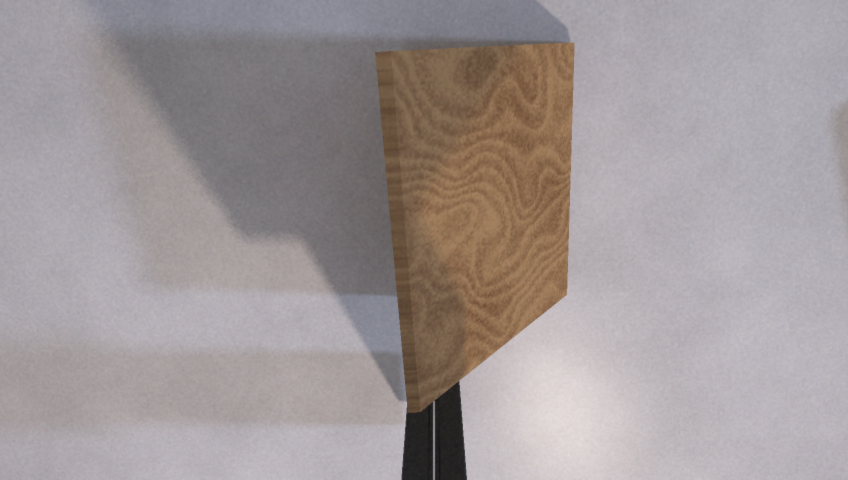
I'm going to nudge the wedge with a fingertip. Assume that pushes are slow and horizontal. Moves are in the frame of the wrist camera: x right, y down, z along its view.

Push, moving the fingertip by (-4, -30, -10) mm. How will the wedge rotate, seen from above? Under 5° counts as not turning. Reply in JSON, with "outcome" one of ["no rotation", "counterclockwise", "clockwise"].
{"outcome": "clockwise"}

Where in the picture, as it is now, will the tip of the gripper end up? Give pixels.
(416, 293)

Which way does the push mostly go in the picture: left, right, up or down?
up

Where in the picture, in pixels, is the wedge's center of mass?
(468, 199)
